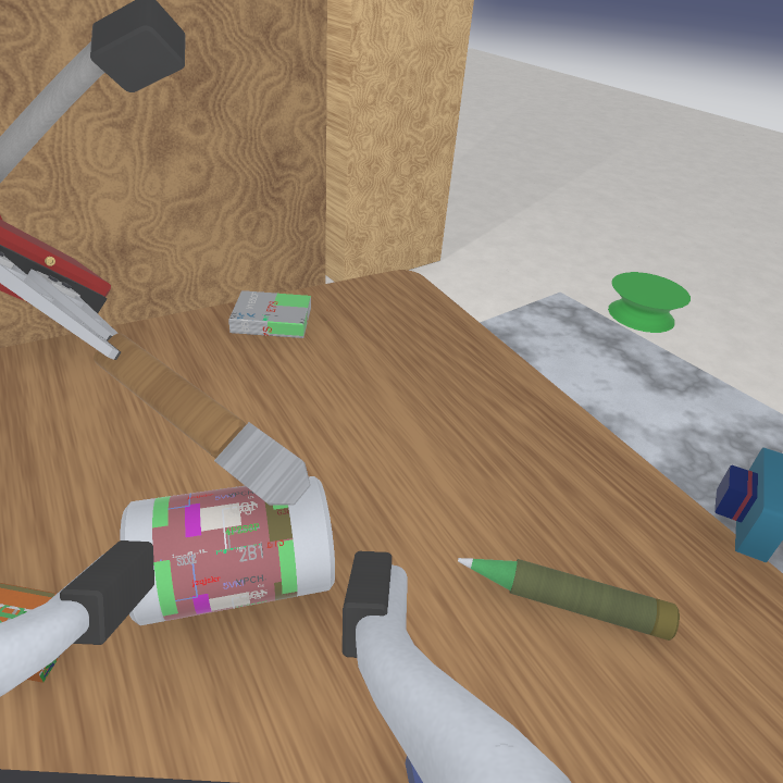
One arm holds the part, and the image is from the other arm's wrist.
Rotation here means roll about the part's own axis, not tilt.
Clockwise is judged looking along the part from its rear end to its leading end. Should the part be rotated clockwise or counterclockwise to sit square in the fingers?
clockwise
